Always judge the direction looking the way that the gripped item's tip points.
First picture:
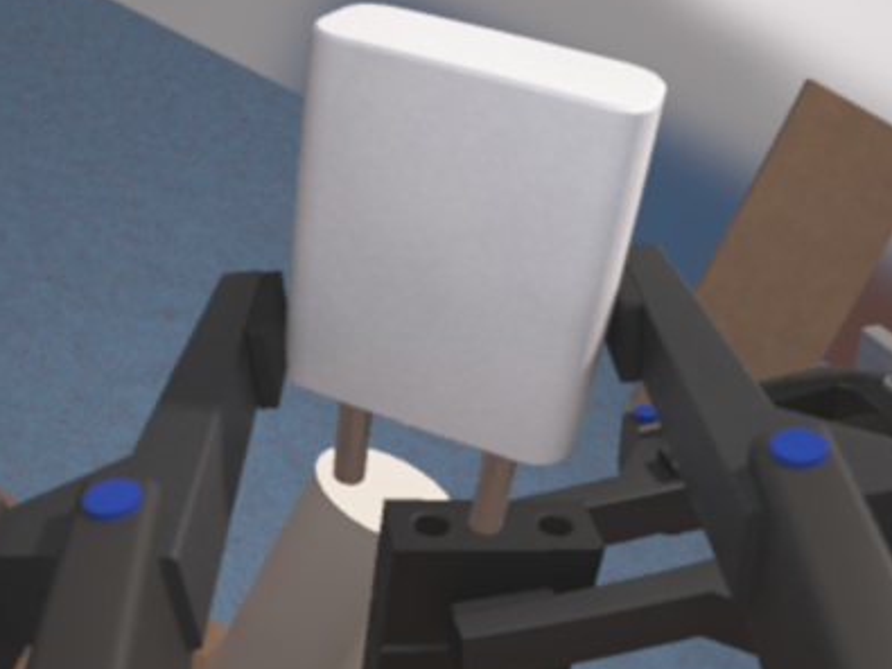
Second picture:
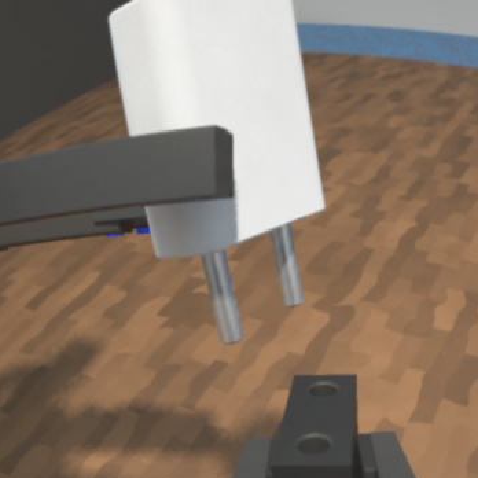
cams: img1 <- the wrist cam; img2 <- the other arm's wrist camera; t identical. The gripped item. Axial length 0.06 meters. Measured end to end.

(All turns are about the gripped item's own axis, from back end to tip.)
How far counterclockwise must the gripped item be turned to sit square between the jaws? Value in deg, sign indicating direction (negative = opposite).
22.6

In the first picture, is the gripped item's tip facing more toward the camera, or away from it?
away
